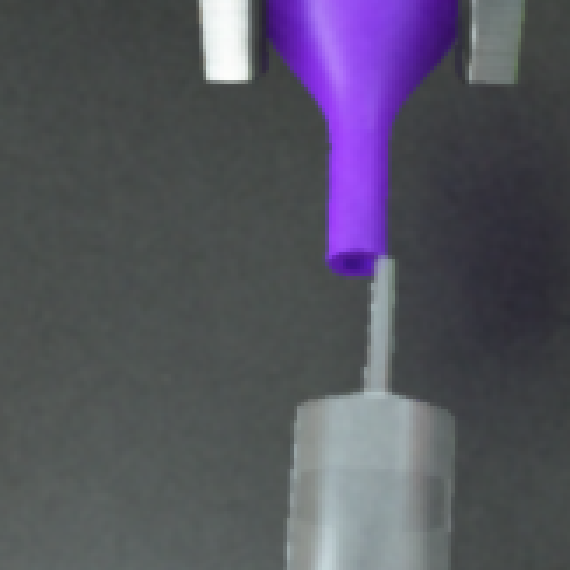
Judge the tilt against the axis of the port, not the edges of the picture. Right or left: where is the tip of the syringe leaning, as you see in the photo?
right
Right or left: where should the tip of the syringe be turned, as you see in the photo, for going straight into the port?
left
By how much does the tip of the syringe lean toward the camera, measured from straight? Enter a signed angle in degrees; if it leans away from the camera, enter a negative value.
5°
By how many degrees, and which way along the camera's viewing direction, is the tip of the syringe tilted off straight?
5° toward the camera
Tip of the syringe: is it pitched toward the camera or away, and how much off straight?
Toward, 5°
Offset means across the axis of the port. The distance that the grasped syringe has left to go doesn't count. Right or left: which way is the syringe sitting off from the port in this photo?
right
